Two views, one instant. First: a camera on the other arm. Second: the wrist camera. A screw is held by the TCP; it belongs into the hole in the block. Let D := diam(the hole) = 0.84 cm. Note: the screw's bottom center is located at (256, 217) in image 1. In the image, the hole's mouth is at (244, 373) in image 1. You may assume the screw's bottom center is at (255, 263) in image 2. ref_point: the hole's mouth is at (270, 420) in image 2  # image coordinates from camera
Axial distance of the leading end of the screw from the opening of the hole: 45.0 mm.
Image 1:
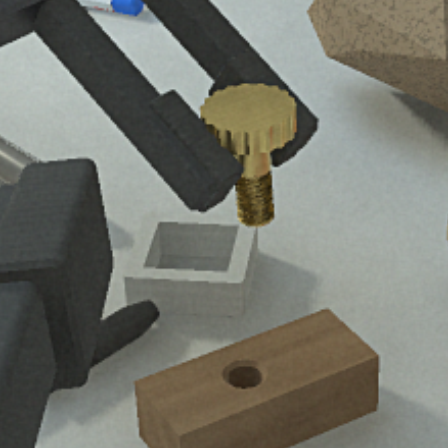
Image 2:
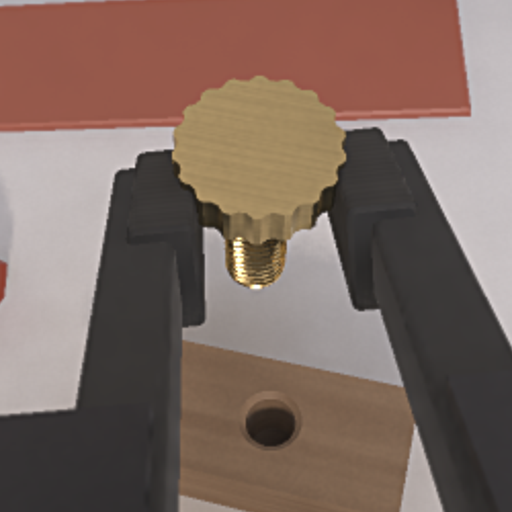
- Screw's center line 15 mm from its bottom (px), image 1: (251, 157)
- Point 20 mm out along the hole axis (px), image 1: (242, 304)
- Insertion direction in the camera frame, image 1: [0.04, 0.83, 0.55]
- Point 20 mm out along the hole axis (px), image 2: (266, 372)
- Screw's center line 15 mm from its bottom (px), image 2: (256, 202)
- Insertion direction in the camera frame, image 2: [0.13, 0.51, 0.85]
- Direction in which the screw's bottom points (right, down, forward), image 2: [0.07, 0.52, 0.85]
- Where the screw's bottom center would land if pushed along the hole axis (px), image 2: (266, 392)
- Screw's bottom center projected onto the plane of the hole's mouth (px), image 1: (261, 382)
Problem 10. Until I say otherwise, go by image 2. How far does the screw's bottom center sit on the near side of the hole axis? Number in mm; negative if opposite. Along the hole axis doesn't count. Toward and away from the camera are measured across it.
-5
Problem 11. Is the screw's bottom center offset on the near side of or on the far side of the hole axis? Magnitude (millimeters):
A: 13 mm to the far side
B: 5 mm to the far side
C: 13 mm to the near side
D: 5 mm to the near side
B
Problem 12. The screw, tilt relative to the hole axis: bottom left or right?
Left
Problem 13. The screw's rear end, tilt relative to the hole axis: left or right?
Right
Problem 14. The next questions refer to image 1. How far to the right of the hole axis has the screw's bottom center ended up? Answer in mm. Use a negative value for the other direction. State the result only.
+4
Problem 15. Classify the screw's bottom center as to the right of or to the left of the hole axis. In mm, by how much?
4 mm right
